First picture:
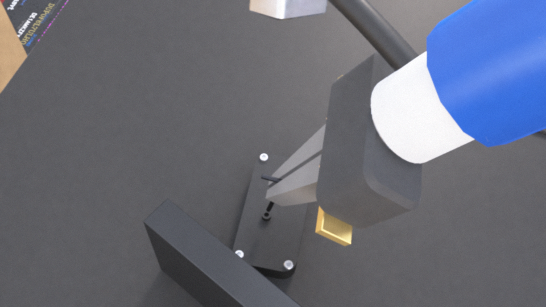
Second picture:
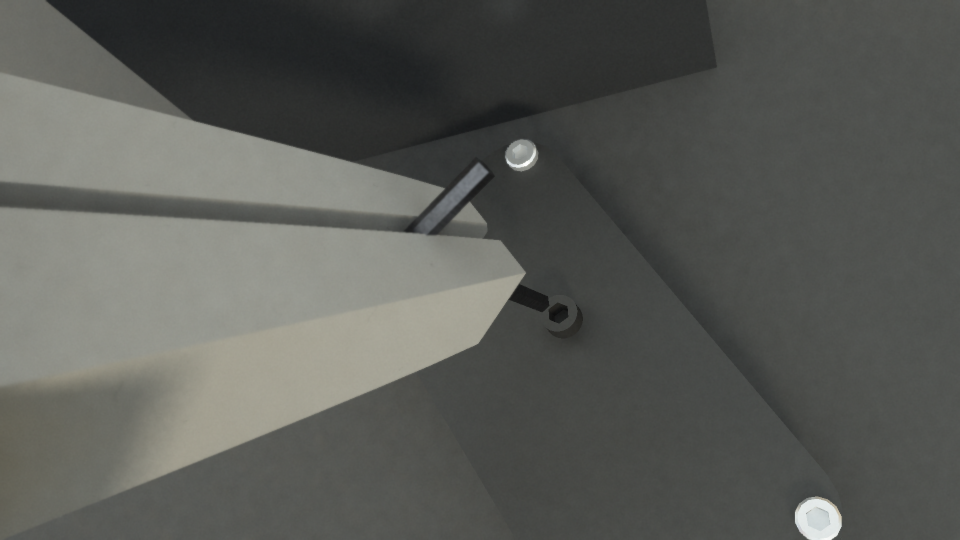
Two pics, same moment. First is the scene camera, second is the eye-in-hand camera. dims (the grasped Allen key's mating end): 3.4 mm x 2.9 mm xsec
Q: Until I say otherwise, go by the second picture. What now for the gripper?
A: Tilt the grasped Allen key's top 9° right and 8° up in the image, pivoting on its tip. Move the grasped Allen key 1.0 mm right and 0.6 mm up in the image. Then slide it straight in.
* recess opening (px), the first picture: [266, 214]
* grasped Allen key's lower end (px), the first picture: [268, 210]
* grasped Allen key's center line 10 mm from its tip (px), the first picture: [271, 203]
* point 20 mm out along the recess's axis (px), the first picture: [267, 201]
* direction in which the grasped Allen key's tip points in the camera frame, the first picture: [-0.24, 0.54, 0.81]
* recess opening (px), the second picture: [558, 313]
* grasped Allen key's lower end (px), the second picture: [541, 303]
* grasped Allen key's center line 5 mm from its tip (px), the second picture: [529, 298]
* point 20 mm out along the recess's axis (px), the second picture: [525, 273]
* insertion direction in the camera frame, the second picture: [0.34, 0.37, 0.87]
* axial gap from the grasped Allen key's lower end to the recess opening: 7.5 mm
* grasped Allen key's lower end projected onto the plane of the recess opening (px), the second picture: [553, 316]
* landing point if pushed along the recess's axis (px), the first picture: [268, 214]
